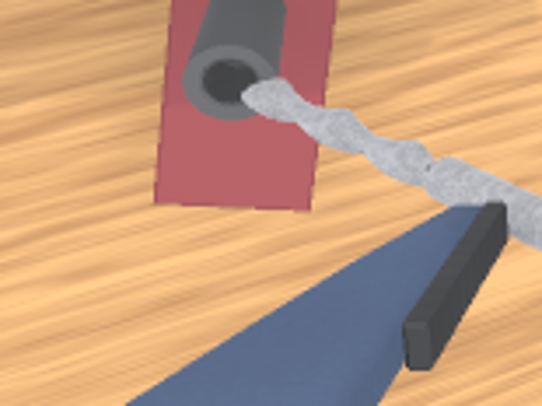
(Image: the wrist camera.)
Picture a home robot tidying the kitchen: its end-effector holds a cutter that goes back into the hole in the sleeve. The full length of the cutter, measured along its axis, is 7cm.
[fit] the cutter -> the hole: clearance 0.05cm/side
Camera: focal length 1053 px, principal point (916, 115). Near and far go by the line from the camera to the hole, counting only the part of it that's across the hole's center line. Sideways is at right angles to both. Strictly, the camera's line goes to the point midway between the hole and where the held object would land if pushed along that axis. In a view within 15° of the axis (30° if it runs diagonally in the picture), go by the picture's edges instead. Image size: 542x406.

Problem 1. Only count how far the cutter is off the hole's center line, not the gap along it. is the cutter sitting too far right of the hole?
yes

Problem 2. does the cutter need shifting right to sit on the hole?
no

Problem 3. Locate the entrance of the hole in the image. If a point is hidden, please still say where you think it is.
(230, 83)

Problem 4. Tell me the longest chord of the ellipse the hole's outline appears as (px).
55

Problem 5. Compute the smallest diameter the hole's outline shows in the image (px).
44

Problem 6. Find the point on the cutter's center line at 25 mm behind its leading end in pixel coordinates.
(373, 144)

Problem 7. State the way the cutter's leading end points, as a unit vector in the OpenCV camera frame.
[-0.86, -0.29, 0.42]

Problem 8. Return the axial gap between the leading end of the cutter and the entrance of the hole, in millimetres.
4.6

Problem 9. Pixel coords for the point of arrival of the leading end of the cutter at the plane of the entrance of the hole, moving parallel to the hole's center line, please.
(262, 80)

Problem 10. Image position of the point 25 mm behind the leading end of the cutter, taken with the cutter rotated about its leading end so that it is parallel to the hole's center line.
(249, 157)

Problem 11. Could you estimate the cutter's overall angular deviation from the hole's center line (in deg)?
33
